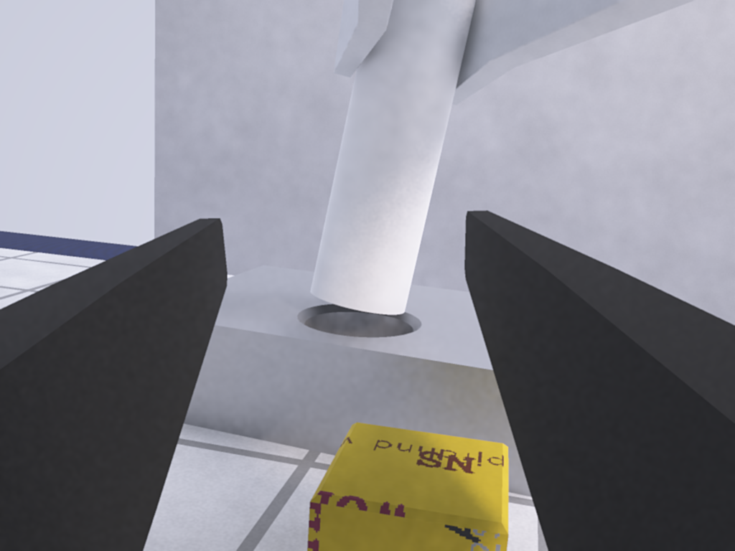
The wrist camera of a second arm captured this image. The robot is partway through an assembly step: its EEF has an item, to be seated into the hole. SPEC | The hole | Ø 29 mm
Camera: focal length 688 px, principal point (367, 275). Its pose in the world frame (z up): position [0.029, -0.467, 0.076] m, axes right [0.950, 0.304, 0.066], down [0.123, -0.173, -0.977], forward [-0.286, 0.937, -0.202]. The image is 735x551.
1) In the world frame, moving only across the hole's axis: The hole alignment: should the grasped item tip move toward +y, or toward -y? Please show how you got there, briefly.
Move to the right ≈ 0.8 mm, along [0.95, 0.30, 0.00]
Move further from the camera ≈ -5.8 mm, along [-0.30, 0.95, 0.00]
y: 0.8 × 0.3 + -5.8 × 0.95 = -5.3 mm
Final answer: -y
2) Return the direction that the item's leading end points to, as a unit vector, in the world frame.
[-0.12, -0.10, -0.99]
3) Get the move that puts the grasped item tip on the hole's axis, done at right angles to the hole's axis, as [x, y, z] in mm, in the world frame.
[2.5, -5.3, 0.0]
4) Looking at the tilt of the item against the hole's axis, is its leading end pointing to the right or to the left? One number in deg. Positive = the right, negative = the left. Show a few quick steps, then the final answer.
Leading end at (357, 300)
50 mm back along its center line: (397, 117)
If it were straight, that would be at (369, 112)
The difference has a component of 28.4 px to the right
At about 3.85 px/mm, that's 28.4 / 3.85 = 7.4 mm
Its rear end leans asin(7.4 / 50) = 9° that way, so its leading end points to the left
Final answer: -9
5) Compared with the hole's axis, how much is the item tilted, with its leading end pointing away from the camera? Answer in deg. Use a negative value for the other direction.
-3
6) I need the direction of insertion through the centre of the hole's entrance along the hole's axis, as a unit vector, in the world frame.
[0.00, 0.00, -1.00]
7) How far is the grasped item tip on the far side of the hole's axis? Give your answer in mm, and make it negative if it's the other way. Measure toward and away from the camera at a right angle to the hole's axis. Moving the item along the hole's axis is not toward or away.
5.8
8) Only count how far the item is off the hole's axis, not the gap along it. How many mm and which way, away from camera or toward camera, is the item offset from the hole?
5.8 mm away from the camera.
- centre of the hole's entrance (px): (359, 319)
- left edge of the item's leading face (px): (310, 290)
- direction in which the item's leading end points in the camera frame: [-0.21, 0.97, 0.14]
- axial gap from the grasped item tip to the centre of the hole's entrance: 3.5 mm
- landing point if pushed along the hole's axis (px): (356, 313)
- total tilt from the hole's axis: 9°
